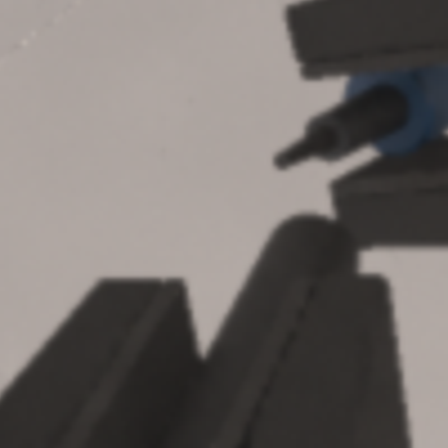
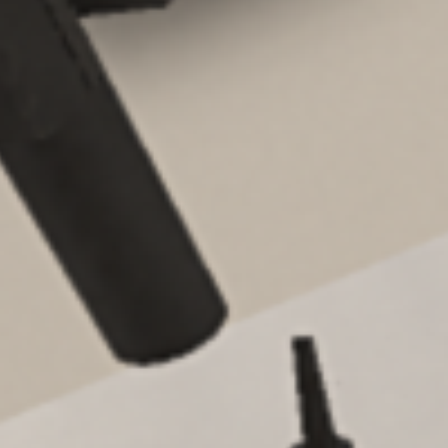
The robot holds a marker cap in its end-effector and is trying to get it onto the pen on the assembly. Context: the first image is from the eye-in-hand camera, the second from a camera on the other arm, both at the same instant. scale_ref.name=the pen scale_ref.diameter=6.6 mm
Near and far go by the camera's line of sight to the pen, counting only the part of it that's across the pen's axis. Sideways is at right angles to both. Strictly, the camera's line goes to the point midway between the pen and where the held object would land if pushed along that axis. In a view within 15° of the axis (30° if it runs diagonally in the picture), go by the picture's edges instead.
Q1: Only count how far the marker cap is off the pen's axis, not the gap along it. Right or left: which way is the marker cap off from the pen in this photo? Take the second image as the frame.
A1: It's off to the left.
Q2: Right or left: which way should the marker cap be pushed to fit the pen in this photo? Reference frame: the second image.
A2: It should be pushed to the right.
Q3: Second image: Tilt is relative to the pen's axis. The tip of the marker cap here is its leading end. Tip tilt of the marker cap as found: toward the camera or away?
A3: As found, the tip is tilted 9° away from the camera.
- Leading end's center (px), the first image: (314,254)
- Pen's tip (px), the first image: (280,161)
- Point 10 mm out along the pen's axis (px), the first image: (235,184)
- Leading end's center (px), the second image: (171,331)
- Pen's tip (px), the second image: (302,339)
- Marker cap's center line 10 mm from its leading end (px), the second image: (118,236)
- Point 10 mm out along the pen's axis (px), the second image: (283,232)
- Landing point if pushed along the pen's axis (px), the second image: (175,348)
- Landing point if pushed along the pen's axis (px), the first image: (321,250)
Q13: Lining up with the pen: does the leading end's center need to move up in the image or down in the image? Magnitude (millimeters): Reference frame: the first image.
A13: 11 mm up
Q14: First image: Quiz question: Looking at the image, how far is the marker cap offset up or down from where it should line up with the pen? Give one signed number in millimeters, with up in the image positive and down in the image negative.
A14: -11 mm
